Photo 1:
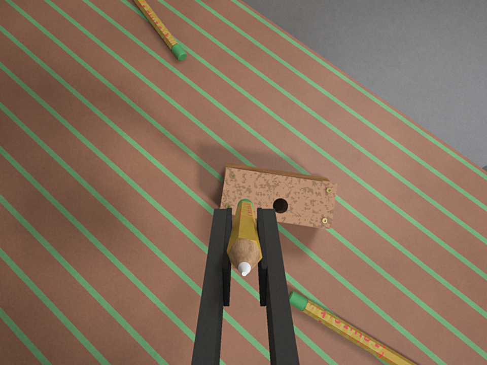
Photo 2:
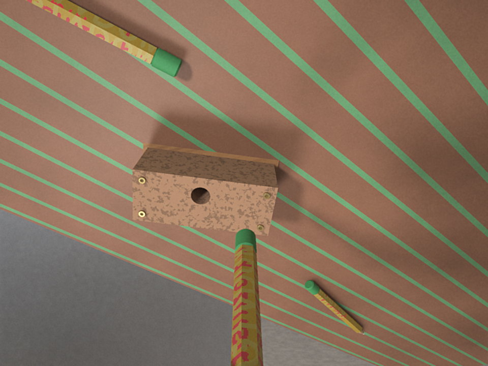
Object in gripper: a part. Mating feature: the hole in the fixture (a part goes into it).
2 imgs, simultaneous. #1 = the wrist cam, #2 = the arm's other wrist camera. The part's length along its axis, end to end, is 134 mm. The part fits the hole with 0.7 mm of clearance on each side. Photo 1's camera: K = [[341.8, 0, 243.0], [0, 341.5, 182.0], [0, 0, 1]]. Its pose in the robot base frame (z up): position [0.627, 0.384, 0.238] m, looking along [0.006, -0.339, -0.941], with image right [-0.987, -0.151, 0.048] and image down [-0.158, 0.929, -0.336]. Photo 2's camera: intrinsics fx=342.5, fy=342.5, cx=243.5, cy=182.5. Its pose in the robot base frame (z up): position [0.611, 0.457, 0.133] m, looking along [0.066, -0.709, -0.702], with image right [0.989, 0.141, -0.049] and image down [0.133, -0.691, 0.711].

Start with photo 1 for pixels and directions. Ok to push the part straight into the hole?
Not yet. Swing the part's tail end 4° up in the image, pivoting on its leading end. Move the part 25.3 mm right and 1.4 mm down in the image. Then push it straight in.

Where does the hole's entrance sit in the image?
(280, 205)

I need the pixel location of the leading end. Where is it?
(245, 206)

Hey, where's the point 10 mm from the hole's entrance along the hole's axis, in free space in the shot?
(282, 206)

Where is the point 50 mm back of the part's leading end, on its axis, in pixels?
(245, 218)

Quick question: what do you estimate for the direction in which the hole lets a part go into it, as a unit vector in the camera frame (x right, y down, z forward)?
[0.00, 0.02, 1.00]

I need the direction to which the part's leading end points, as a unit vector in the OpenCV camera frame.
[0.01, -0.04, 1.00]

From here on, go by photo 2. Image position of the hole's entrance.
(200, 196)

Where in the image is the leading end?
(245, 236)

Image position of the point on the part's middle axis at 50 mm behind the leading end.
(246, 317)

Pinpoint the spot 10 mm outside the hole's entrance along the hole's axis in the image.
(198, 205)

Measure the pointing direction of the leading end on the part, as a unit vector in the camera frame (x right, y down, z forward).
[0.00, -0.40, 0.92]

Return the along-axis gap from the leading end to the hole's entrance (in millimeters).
36.5 mm

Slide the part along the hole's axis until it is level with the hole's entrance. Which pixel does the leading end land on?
(245, 197)

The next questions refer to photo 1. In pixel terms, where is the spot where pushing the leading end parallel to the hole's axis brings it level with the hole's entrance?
(244, 203)

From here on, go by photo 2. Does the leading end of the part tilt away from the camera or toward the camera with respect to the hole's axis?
Away
